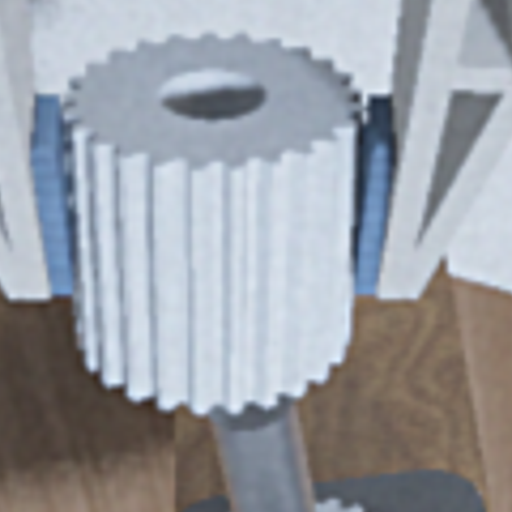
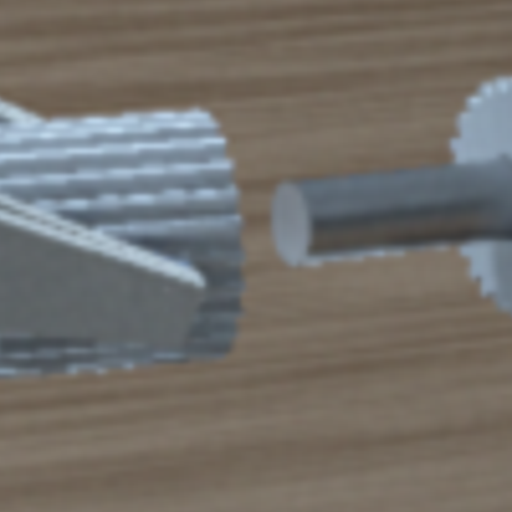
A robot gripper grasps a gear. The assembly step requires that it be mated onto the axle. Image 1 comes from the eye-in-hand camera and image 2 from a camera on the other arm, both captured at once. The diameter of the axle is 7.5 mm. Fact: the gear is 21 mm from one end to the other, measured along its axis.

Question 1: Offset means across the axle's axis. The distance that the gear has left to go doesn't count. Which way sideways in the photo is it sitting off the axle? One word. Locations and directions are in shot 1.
left

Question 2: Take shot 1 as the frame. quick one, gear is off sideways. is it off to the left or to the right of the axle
to the left

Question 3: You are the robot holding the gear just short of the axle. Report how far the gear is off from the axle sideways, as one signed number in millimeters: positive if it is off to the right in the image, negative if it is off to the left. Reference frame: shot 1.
-1.7 mm

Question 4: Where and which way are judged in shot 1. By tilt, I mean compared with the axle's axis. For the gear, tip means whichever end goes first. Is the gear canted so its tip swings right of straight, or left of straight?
Left

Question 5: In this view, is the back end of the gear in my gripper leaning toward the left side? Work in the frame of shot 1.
No

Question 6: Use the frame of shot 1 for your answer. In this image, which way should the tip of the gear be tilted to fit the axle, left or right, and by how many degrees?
Right, 11 degrees
